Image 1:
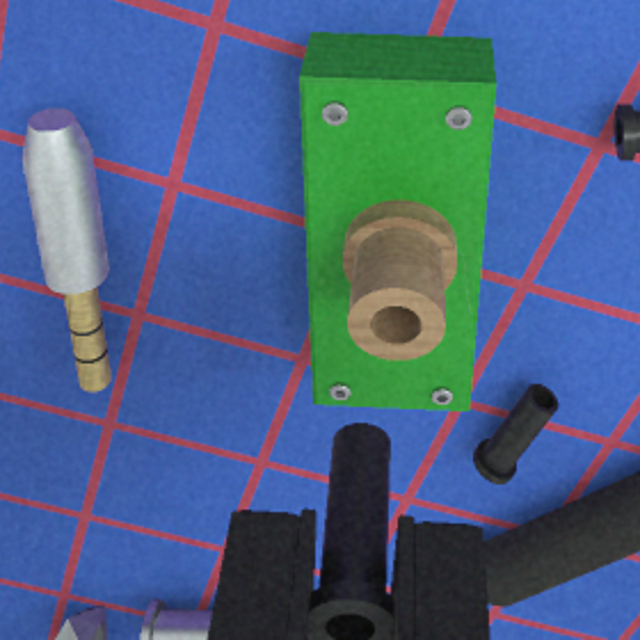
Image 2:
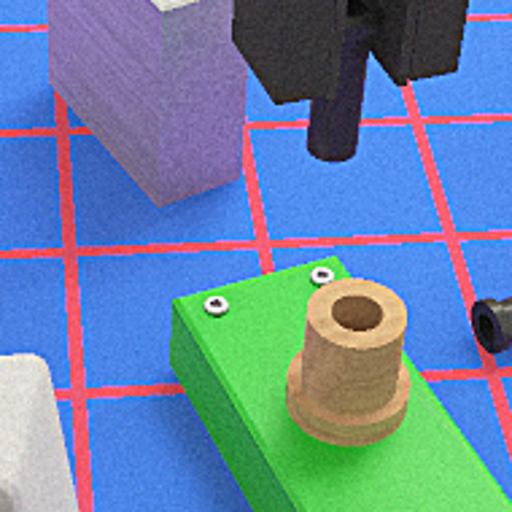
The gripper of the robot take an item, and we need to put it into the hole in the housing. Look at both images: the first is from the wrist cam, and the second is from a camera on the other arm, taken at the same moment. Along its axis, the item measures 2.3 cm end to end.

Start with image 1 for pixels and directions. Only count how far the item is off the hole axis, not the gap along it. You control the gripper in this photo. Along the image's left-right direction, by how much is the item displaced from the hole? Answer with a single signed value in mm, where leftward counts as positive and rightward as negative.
+3.6 mm
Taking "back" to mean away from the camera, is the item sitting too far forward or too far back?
too far forward
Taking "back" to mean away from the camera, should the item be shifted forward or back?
back
